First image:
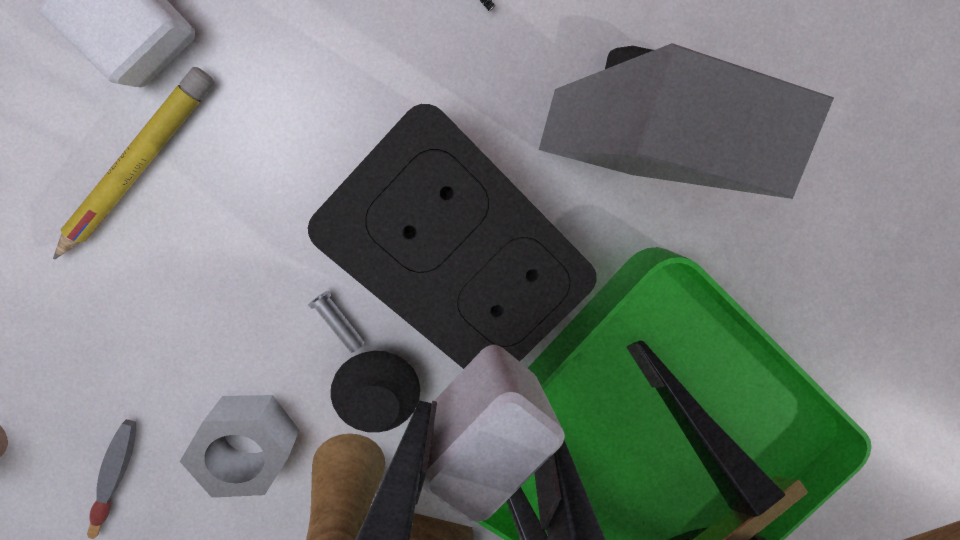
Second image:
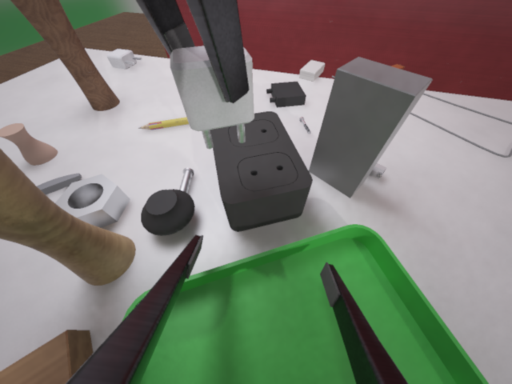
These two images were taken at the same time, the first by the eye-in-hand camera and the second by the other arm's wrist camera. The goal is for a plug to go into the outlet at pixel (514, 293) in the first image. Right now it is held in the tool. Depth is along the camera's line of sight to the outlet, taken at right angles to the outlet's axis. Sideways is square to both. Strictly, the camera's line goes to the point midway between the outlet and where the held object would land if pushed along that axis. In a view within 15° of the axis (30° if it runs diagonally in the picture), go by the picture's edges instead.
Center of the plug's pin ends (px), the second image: (226, 144)
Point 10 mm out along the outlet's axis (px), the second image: (267, 160)
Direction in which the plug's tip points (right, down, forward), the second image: [0.01, 0.63, 0.78]
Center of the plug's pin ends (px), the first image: (473, 370)
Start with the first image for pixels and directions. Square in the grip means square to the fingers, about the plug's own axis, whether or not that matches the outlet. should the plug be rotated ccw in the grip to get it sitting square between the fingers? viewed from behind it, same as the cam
yes
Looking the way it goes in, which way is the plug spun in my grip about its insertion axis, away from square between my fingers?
Clockwise
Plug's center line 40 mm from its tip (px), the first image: (490, 446)
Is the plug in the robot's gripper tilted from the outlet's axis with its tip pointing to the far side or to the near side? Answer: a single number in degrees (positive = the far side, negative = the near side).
2
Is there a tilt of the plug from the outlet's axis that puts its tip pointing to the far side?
Yes
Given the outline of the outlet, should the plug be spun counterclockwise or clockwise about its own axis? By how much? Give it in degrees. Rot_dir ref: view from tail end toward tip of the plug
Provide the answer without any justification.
Clockwise, 2 degrees
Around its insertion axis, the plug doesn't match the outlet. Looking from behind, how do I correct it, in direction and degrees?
Clockwise by 2°
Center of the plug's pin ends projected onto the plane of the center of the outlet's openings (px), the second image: (232, 174)
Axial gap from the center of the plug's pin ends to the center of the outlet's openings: 27.4 mm
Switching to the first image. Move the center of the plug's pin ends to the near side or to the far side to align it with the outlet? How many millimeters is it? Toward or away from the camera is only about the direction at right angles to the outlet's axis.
Near side, 8.1 mm
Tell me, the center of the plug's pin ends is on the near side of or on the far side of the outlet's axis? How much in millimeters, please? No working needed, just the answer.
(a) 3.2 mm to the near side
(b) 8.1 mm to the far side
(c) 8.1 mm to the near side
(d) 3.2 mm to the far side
b
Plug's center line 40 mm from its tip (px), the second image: (212, 69)
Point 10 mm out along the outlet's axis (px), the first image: (520, 302)
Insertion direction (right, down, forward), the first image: [-0.13, -0.27, 0.96]
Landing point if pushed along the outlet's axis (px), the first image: (465, 336)
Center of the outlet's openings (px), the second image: (267, 170)
